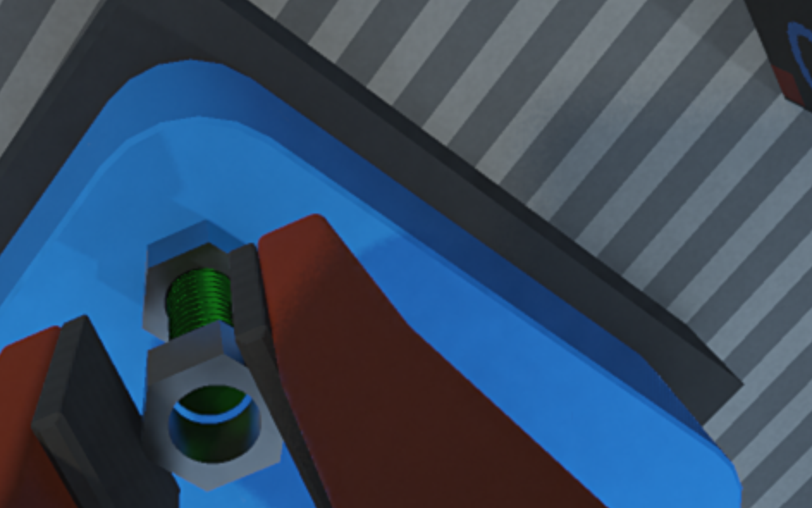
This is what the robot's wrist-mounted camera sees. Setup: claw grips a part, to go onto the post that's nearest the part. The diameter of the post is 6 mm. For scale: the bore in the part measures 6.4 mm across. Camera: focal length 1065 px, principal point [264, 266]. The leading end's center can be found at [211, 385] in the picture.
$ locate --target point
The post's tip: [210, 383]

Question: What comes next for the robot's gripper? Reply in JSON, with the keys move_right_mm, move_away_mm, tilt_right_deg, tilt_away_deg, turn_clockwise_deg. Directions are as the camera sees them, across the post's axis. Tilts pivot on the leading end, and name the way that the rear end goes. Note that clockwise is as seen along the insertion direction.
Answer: {"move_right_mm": 0.0, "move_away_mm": -0.1, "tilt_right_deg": 0, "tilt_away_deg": 0, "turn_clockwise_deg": 0}
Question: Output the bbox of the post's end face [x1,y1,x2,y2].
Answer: [170, 348, 250, 417]
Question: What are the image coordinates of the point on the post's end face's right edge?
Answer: [250, 379]
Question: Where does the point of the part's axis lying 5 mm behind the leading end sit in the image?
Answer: [215, 424]
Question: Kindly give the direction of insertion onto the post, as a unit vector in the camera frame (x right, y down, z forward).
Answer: [-0.10, -0.42, 0.90]
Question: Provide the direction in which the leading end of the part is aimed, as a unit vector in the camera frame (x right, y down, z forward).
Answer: [-0.10, -0.42, 0.90]
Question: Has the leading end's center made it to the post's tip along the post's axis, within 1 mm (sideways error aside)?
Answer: Yes
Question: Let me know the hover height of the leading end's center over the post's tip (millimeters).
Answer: 0.2 mm
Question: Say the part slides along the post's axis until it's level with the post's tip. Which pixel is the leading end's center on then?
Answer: [211, 384]
